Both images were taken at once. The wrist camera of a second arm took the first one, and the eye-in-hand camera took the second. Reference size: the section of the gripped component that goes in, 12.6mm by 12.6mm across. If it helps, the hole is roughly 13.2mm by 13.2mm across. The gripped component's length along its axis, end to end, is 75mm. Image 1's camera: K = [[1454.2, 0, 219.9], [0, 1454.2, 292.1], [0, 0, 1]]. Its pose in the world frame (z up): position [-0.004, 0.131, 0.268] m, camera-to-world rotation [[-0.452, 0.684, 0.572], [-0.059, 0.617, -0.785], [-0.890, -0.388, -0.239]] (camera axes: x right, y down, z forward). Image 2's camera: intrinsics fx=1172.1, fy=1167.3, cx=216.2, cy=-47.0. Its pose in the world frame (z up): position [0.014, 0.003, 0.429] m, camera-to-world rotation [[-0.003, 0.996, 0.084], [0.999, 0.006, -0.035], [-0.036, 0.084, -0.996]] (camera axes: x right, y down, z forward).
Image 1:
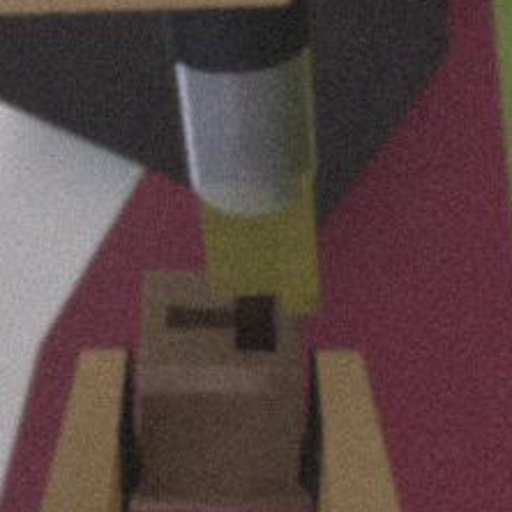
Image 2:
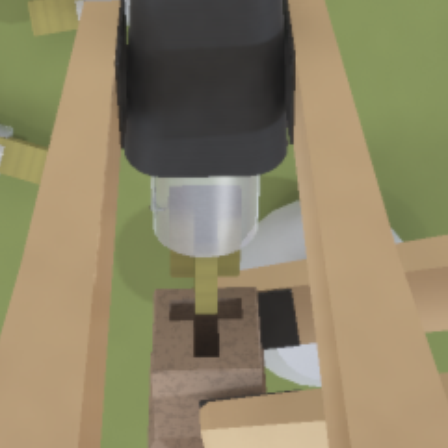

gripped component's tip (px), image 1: (264, 284)
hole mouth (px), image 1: (221, 316)
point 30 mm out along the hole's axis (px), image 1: (222, 102)
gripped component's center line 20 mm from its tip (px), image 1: (251, 144)
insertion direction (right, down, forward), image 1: [0.00, 0.79, 0.62]
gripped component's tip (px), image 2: (205, 285)
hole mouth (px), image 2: (206, 327)
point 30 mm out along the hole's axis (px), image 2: (202, 204)
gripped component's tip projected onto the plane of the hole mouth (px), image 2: (205, 304)
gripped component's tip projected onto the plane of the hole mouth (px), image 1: (263, 316)
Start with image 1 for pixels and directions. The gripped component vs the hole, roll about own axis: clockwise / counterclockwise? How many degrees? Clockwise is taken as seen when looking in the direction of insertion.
0°
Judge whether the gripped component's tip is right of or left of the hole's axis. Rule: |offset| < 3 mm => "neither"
right
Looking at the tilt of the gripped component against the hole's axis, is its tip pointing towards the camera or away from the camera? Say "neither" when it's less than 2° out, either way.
neither
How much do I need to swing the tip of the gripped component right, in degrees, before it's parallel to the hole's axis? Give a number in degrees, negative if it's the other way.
-6
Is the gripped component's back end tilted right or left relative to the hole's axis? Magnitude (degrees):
6° left
